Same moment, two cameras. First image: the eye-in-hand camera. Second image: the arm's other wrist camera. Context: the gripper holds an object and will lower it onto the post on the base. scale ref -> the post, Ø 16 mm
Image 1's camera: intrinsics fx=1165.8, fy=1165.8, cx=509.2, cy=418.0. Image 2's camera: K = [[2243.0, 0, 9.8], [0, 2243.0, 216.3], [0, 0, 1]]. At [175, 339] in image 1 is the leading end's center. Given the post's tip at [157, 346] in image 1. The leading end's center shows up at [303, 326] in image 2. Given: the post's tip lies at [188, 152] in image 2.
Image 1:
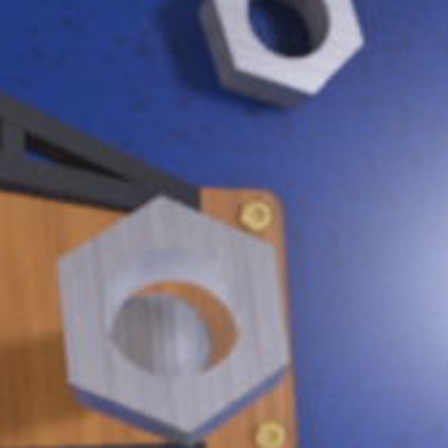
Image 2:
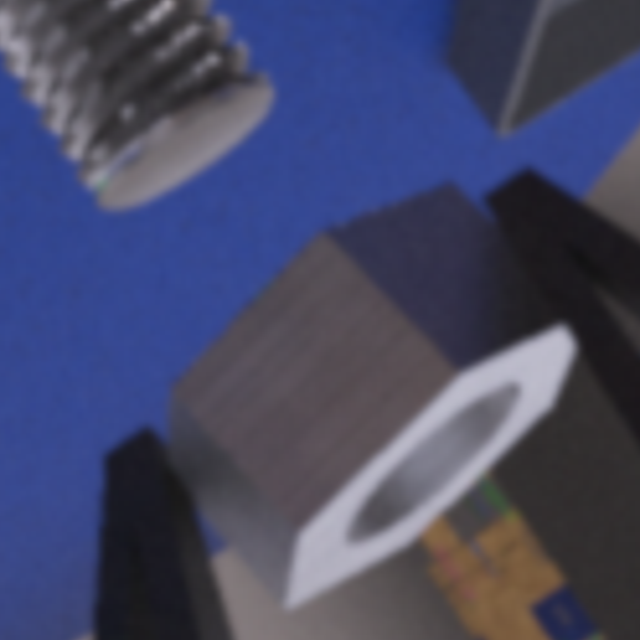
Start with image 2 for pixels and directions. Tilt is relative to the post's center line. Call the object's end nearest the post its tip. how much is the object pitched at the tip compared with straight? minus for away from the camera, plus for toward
-10°
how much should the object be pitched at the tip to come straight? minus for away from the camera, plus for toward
+10°
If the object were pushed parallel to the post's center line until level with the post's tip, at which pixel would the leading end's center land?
[187, 153]
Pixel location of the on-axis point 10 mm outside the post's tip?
[264, 264]
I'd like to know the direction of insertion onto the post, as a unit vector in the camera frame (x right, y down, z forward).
[-0.52, -0.82, 0.24]
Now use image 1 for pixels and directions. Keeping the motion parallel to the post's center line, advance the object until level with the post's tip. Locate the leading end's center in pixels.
[157, 346]
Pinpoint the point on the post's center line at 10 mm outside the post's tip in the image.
[168, 341]
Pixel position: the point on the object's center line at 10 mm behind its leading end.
[175, 319]
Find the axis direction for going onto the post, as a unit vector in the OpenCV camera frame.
[-0.42, 0.01, 0.91]
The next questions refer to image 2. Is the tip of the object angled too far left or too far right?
Too far left
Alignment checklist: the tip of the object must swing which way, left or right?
right
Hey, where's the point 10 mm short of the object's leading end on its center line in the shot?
[398, 427]
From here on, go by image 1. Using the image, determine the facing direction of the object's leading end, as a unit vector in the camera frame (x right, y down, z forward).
[-0.27, 0.18, 0.95]
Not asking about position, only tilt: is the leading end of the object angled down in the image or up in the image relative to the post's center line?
down
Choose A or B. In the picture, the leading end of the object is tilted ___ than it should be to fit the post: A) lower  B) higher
A
